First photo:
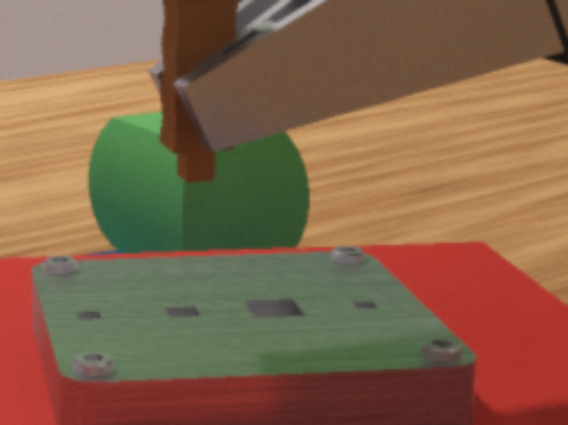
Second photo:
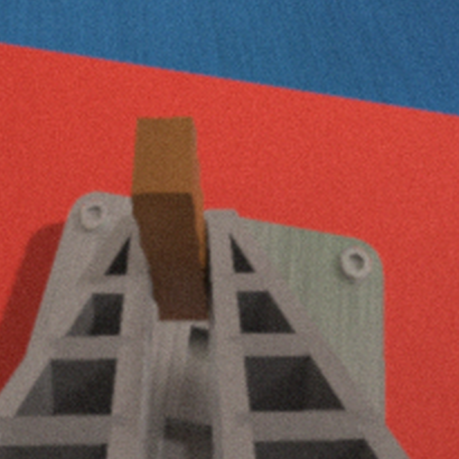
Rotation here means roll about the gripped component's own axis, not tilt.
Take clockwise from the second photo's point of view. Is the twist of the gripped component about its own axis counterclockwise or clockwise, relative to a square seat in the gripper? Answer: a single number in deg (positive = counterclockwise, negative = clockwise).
-2
